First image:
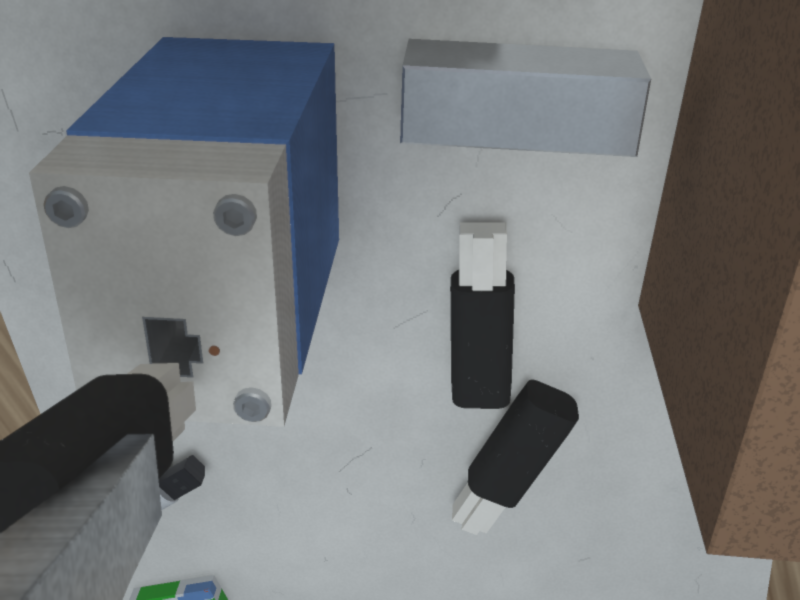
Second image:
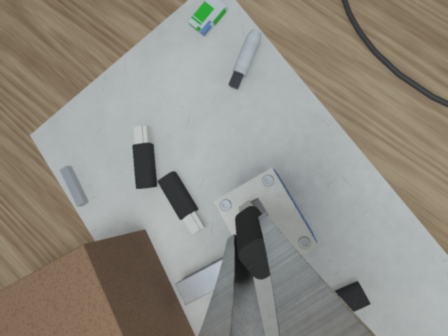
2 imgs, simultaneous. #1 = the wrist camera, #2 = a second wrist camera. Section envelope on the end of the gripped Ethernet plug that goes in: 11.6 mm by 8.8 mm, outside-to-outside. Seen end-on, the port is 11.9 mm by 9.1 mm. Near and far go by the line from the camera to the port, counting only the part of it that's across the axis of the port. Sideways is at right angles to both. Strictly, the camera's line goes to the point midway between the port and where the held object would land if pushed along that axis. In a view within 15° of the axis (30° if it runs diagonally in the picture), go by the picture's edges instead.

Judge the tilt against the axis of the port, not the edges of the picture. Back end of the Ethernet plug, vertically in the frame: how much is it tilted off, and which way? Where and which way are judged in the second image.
18°, down

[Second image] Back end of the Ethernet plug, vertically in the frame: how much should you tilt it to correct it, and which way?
18°, up

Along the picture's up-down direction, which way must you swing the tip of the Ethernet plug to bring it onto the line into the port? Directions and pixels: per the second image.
Downward

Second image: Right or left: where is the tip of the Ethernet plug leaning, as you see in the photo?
left

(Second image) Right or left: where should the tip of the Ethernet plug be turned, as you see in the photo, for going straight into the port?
right

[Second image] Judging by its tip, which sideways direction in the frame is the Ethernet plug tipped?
Left

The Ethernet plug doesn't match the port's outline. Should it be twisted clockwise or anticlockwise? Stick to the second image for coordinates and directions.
clockwise

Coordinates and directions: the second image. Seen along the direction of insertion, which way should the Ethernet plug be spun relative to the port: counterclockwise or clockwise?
It should be spun clockwise.

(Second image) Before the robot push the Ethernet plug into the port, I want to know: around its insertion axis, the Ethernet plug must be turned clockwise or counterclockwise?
Clockwise

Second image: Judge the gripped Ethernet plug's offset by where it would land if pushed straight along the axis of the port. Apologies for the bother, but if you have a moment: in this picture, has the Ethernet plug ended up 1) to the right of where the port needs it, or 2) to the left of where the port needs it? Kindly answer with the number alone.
2

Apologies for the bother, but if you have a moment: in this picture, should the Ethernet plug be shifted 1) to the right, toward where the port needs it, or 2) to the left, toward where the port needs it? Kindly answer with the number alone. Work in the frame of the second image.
1
